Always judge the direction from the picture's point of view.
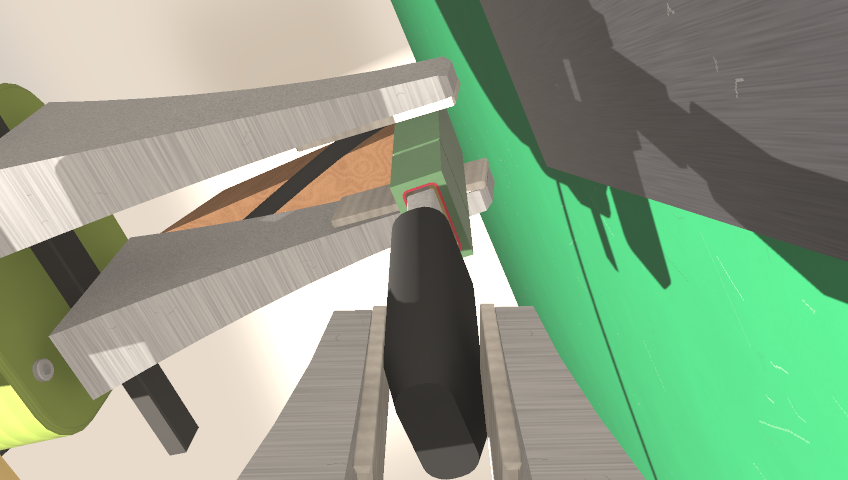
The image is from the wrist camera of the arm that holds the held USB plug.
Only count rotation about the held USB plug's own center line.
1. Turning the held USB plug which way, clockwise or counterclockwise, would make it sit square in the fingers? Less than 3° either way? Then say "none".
clockwise
